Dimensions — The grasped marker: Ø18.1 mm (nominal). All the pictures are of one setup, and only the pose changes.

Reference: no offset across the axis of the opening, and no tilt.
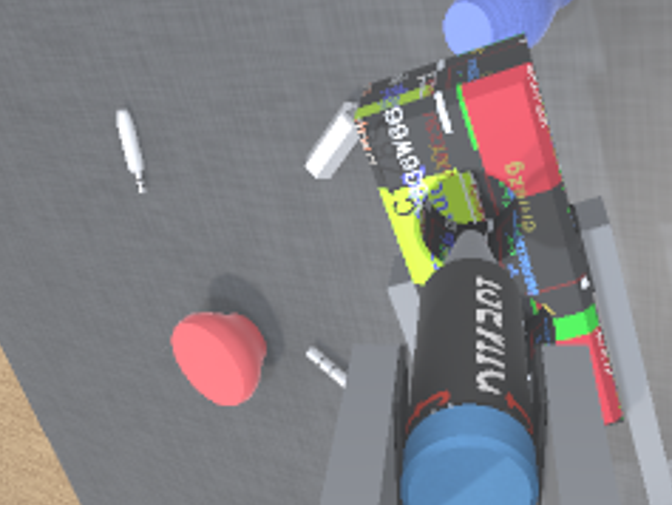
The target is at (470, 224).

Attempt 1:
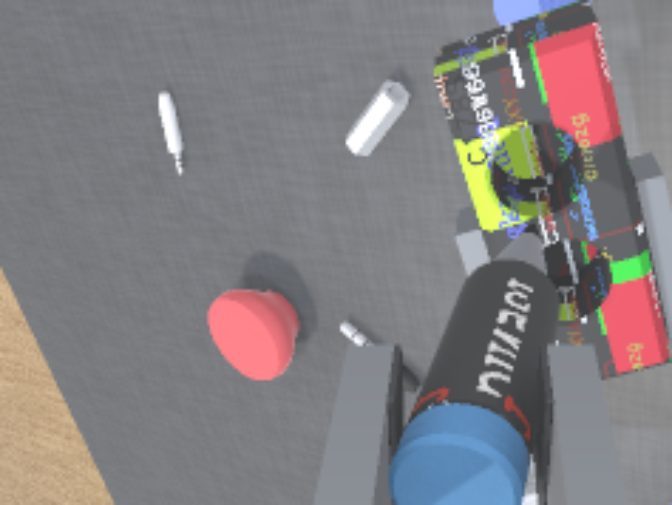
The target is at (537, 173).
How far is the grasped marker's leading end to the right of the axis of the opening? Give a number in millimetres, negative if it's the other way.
-2.7
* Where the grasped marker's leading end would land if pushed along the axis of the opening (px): (527, 183)

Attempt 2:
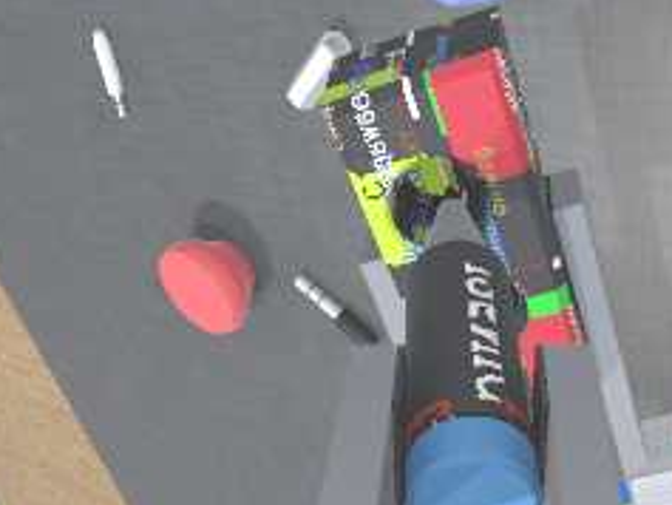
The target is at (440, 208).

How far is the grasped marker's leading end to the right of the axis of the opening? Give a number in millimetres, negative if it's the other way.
1.8
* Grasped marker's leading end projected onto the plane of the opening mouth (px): (450, 187)

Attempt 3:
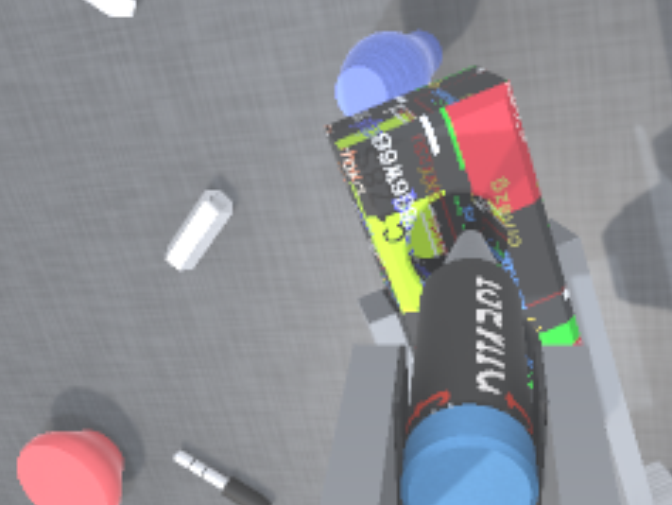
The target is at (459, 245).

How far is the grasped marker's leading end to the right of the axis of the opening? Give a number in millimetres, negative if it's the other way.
2.2
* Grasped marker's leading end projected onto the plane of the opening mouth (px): (470, 224)

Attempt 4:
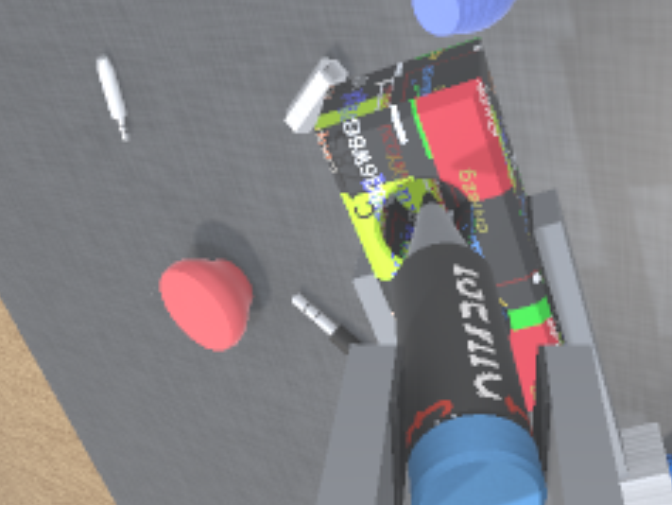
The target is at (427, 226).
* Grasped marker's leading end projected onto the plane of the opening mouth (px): (429, 172)

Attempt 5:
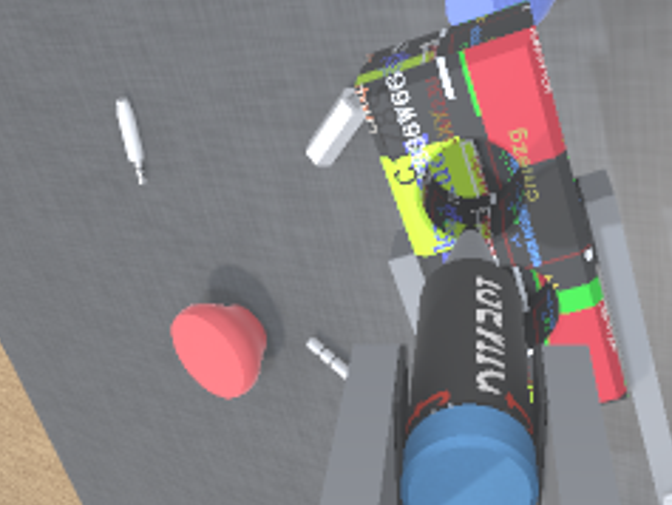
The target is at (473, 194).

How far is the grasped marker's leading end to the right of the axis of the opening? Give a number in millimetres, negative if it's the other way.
-0.5
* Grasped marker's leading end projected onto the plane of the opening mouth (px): (470, 223)

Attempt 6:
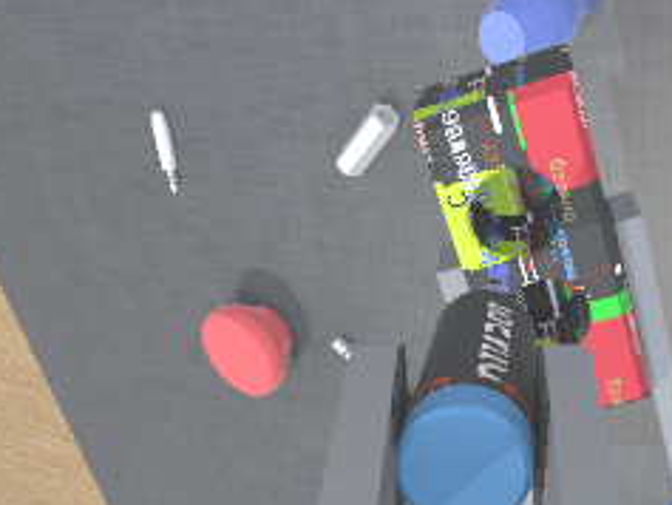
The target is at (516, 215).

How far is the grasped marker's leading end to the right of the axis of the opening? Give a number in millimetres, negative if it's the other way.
-6.1
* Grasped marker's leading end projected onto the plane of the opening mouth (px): (491, 240)

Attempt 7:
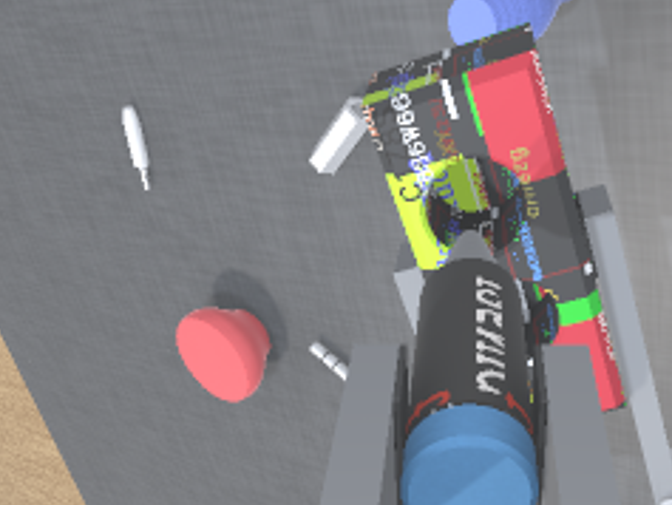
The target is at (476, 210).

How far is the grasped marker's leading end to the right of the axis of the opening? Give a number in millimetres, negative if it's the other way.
-1.1
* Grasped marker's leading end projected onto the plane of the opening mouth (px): (470, 215)
